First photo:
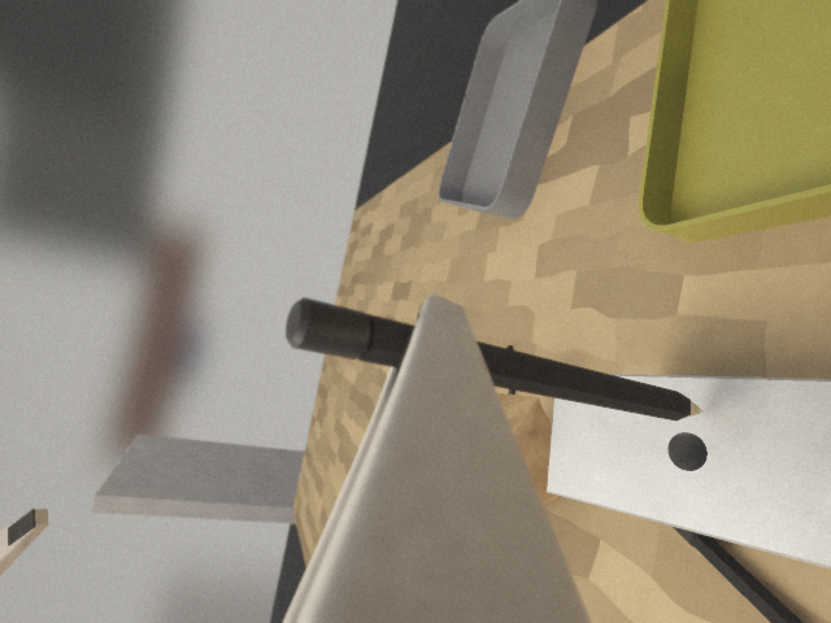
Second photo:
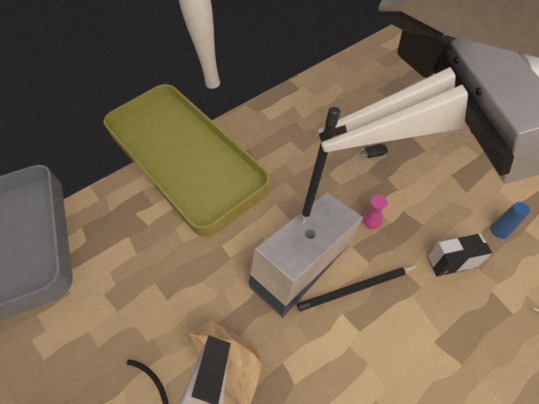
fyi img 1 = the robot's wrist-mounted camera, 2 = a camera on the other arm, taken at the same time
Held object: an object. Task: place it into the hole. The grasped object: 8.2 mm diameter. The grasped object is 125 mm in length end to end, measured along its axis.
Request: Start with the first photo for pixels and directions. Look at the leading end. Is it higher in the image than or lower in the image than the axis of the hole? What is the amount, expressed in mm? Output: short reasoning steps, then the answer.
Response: Leading end at (702, 411), hole at (686, 451)
Gap along the axis ≈ 1.1 mm
Pushed straight in, it lands at (704, 412)
Its miss has a component of 41.8 px up in the image
Scale that way ≈ 3.44 px/mm
Offset = 41.8 / 3.44 = 12.2 mm
Answer: higher, 12.2 mm
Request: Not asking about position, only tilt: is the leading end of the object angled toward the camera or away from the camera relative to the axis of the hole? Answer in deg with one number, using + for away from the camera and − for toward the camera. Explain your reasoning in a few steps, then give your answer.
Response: If it were straight, the object would be seen about 24° from end-on
It's seen about 26° from end-on
Its tail end leans 26 - 24 = 2° away from the camera, so its leading end points toward the camera
Answer: -2
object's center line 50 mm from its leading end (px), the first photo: (594, 388)
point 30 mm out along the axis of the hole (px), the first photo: (631, 443)
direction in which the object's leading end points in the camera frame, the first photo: [0.83, 0.21, 0.52]
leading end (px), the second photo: (303, 223)
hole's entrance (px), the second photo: (310, 233)
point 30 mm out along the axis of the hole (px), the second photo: (317, 212)
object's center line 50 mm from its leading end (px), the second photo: (313, 185)
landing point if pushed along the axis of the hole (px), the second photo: (303, 223)
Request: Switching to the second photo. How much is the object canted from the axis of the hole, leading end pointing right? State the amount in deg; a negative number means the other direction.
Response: 1
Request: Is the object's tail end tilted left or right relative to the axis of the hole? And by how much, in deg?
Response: left, 1°
